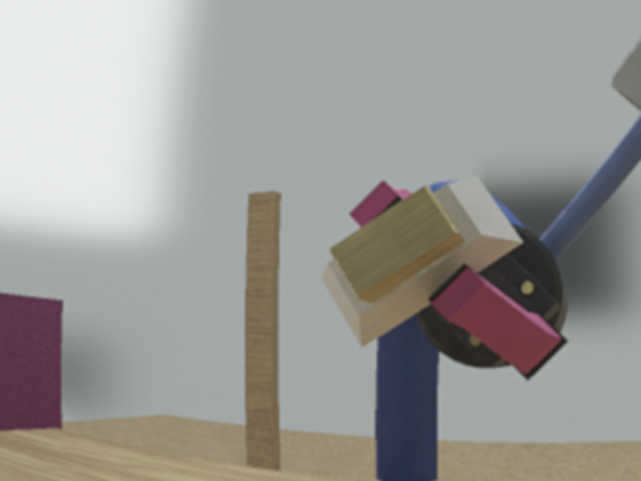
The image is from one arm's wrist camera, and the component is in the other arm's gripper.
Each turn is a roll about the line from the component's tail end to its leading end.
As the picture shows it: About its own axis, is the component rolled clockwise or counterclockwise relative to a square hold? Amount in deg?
Clockwise, 11°
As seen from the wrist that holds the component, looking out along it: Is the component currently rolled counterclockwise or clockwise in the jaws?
Counterclockwise
